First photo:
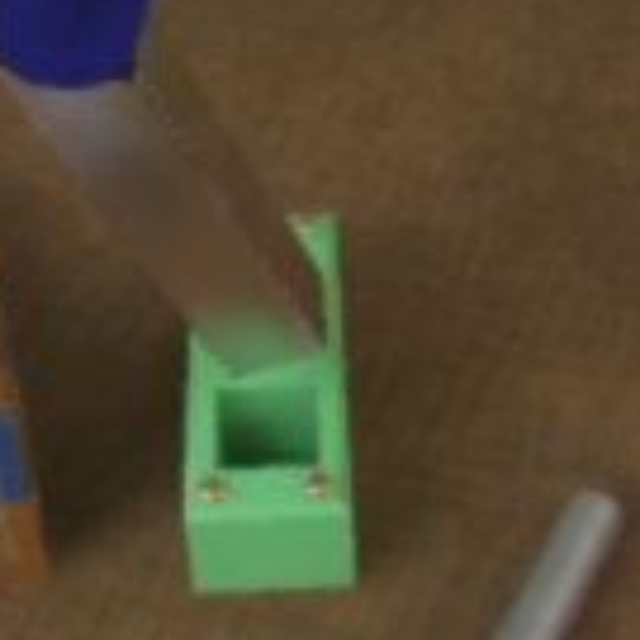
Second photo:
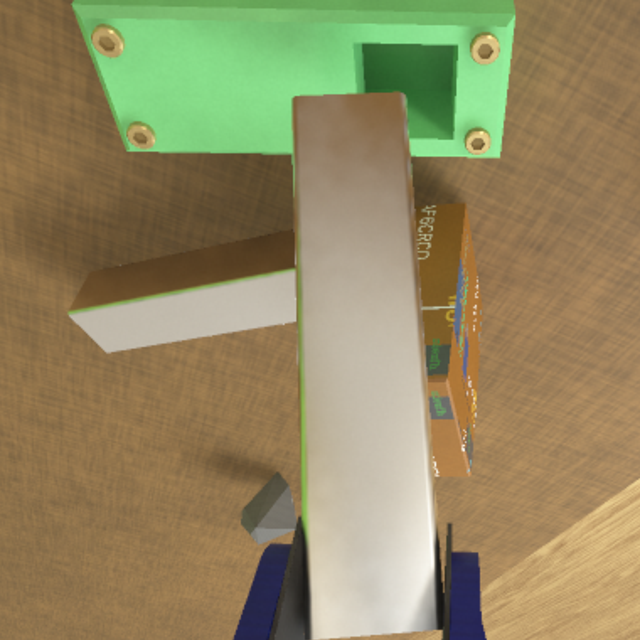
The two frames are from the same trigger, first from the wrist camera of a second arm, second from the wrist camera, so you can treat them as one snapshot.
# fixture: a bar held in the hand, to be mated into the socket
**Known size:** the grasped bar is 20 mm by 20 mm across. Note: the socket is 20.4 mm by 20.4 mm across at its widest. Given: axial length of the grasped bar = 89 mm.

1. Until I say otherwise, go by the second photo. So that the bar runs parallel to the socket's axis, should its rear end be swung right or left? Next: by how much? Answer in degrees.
Left, 6.6 degrees
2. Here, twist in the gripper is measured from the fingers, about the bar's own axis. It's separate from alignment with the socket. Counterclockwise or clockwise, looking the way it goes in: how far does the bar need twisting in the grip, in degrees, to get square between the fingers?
counterclockwise, 2.1 degrees
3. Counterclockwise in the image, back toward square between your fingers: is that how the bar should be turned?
Yes
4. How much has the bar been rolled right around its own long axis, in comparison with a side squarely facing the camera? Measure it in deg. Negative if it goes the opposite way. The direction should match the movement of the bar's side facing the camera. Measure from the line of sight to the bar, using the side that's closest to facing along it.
-2.6
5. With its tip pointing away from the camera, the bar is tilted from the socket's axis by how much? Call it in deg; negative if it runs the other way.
-21.0
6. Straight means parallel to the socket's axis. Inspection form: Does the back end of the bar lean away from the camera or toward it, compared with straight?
The back end leans 21.0° away from the camera.
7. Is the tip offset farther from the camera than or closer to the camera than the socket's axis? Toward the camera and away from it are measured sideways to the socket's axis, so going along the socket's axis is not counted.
Closer
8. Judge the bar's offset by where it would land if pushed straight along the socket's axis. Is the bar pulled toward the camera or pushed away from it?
pulled
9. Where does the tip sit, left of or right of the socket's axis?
Left
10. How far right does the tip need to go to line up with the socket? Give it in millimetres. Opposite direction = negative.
+9.8
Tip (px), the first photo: (276, 324)
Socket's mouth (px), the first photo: (266, 426)
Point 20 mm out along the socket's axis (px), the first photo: (260, 355)
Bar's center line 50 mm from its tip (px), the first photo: (152, 151)
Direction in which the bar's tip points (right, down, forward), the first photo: [0.37, 0.49, 0.79]
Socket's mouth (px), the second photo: (406, 94)
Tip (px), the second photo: (352, 130)
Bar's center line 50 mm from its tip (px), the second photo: (365, 388)
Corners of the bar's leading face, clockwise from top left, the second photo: (289, 95), (406, 91), (406, 160), (306, 164)
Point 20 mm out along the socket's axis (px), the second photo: (404, 151)
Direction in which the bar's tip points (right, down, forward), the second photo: [-0.08, -0.96, 0.26]
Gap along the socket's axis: 18.1 mm
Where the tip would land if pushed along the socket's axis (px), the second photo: (358, 79)
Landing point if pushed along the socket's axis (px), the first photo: (280, 388)
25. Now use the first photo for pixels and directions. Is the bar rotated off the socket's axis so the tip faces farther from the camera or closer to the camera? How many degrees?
Farther, 3.7 degrees
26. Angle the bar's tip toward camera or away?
toward
